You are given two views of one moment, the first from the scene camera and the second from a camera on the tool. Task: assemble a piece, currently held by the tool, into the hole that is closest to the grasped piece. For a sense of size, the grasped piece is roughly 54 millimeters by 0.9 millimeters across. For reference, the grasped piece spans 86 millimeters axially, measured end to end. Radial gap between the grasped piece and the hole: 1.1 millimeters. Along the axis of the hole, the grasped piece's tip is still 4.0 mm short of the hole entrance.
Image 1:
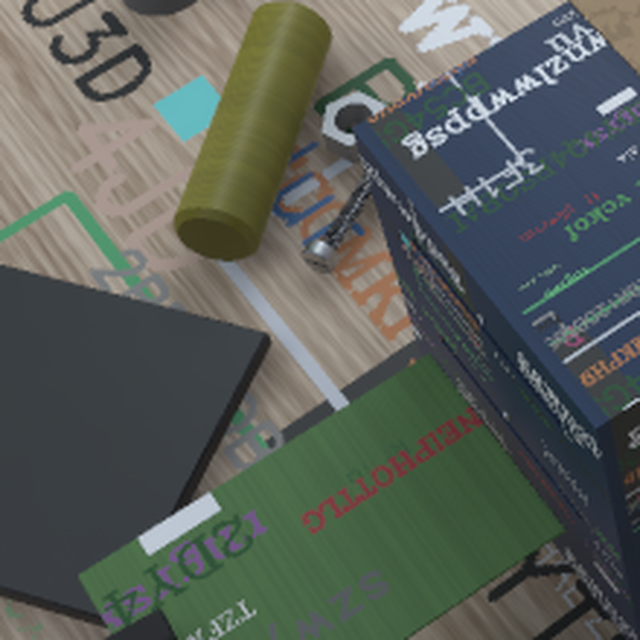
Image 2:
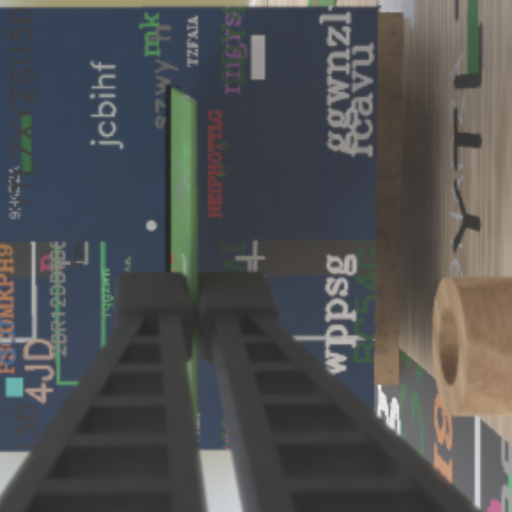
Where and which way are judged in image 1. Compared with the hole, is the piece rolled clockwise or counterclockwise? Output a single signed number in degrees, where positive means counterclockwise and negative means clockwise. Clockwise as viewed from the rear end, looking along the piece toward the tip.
0

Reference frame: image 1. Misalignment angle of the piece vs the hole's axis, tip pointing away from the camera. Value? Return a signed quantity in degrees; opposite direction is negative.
0

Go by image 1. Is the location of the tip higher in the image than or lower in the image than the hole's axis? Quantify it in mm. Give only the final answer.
Lower, 0.7 mm

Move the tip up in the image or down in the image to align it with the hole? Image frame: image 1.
Up
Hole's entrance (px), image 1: (509, 426)
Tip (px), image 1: (496, 438)
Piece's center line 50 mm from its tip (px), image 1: (292, 572)
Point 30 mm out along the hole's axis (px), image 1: (390, 504)
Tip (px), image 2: (173, 224)
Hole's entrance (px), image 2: (172, 225)
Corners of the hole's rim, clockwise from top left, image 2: (164, 85), (180, 85), (180, 362), (165, 362)
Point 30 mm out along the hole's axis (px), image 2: (178, 247)
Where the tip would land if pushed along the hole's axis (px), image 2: (172, 221)
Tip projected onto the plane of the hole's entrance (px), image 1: (511, 428)
